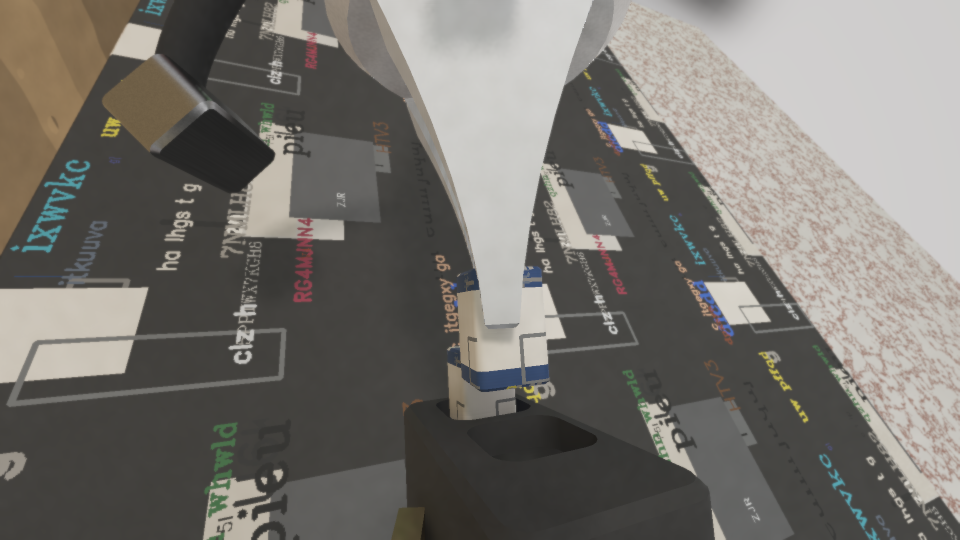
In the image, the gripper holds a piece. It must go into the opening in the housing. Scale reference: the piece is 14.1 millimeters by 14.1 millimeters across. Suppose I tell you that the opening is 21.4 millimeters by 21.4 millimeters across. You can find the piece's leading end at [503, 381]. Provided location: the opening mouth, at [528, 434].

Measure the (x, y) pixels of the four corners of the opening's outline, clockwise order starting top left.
[460, 428], [547, 412], [610, 441], [501, 466]
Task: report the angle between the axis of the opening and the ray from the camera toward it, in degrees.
71°
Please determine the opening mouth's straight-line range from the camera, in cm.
8.0 cm
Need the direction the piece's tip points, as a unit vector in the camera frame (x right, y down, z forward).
[0.06, 0.99, -0.09]
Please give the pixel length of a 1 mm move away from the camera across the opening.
1.8
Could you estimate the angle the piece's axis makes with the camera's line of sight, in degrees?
78°
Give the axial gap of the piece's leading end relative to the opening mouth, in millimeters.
10.6 mm
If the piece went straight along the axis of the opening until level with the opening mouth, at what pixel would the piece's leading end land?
[506, 437]
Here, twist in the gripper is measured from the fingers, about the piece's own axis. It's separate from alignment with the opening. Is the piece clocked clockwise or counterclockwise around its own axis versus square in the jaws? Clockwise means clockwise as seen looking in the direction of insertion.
counterclockwise
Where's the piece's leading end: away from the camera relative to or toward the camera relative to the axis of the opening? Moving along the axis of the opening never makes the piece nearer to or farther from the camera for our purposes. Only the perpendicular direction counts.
toward
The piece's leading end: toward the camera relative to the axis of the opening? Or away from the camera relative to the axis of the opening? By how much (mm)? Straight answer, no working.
toward, 1.4 mm
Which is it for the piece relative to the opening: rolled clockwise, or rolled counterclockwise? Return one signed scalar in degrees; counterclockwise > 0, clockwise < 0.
-4
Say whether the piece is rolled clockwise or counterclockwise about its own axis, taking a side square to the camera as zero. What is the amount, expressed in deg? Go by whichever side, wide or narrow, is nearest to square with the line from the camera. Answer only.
counterclockwise, 20°
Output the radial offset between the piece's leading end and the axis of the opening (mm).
4.5 mm
